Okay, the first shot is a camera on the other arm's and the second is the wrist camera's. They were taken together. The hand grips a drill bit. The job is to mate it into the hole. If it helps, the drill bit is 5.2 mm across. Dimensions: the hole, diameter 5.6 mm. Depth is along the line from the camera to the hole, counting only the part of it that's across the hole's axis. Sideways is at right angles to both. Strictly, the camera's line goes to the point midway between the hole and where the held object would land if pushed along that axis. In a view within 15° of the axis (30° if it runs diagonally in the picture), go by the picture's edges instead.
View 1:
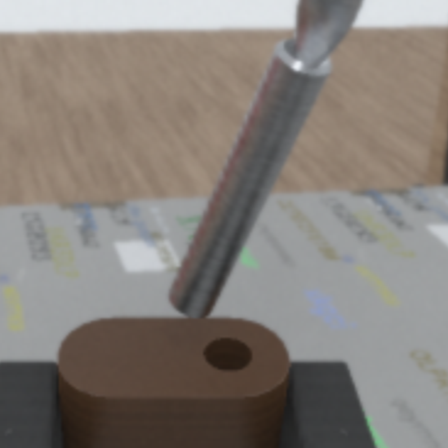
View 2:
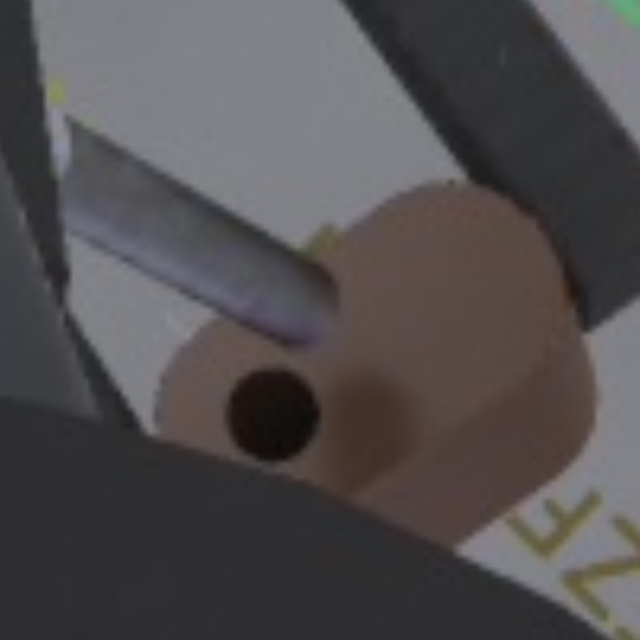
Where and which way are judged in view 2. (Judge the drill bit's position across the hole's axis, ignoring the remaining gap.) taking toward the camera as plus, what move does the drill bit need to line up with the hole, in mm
+2 mm
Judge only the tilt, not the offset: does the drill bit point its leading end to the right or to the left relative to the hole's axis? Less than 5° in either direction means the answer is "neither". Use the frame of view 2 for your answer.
right
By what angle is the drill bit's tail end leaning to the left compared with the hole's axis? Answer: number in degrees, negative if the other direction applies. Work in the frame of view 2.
16.2
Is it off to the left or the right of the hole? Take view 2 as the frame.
right
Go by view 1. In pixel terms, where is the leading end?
x=189, y=303
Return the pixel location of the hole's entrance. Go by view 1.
x=228, y=354
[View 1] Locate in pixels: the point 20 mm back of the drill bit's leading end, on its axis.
x=254, y=163
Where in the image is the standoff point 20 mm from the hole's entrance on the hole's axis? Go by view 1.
x=239, y=210
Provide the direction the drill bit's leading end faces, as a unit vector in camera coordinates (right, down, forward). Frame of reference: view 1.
[-0.27, 0.70, 0.66]
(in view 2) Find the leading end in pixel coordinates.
x=302, y=305
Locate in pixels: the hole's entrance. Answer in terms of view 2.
x=272, y=414
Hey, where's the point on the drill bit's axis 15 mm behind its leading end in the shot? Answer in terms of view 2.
x=181, y=238
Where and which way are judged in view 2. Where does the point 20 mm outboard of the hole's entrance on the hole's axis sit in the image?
x=210, y=306
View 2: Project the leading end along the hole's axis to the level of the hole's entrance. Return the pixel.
x=326, y=352
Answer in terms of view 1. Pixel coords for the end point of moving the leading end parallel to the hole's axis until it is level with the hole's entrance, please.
x=187, y=361
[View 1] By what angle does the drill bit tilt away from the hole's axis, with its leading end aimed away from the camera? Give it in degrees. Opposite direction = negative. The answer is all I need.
4.9
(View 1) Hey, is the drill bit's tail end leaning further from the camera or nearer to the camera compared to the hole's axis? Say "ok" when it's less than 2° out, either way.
nearer
